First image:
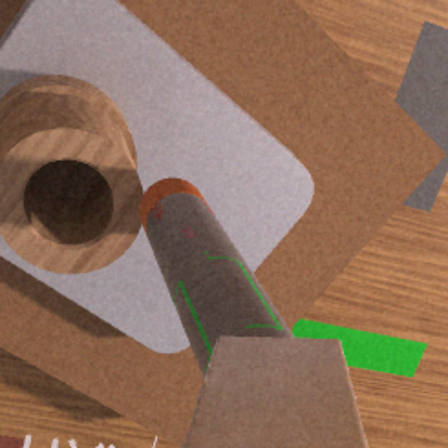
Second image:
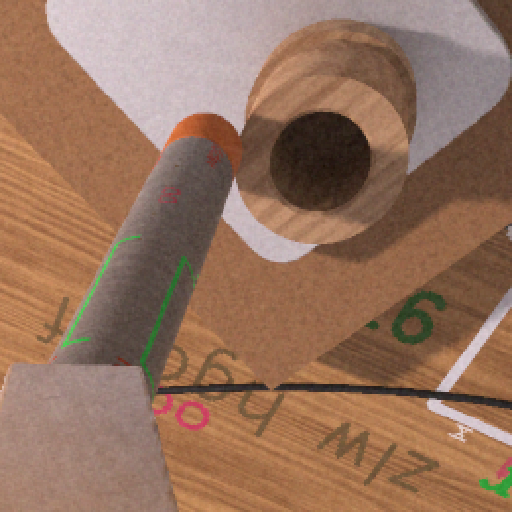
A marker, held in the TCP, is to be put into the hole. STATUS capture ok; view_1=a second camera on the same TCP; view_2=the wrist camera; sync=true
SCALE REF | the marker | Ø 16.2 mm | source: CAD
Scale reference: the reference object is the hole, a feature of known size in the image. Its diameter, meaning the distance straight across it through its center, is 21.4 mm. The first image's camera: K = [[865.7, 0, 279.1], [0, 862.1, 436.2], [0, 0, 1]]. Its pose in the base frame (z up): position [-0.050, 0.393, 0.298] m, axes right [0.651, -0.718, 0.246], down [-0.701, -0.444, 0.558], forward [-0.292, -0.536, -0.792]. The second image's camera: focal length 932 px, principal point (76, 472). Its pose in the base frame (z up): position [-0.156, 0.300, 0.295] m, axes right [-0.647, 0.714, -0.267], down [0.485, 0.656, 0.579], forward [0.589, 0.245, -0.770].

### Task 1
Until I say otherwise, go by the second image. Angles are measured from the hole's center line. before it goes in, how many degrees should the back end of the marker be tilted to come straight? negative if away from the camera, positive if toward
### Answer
+4°
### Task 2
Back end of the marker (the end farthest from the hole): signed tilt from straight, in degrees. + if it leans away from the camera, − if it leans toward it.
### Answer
4°
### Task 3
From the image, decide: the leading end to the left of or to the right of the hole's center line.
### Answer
left
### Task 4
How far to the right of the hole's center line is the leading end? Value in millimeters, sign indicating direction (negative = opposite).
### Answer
-24
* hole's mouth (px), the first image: (69, 204)
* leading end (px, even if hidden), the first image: (171, 210)
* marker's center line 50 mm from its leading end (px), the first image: (209, 281)
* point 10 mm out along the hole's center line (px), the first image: (71, 219)
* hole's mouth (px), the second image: (319, 164)
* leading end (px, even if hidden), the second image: (205, 149)
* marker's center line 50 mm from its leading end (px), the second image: (157, 256)
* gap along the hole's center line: 4 mm
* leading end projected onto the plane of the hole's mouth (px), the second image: (208, 144)
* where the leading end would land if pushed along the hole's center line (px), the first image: (169, 205)
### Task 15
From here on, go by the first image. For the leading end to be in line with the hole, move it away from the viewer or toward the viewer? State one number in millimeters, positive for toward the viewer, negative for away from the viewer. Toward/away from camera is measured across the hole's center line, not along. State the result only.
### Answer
6
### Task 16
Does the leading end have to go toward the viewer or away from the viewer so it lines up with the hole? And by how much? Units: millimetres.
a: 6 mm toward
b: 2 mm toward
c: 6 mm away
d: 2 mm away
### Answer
a
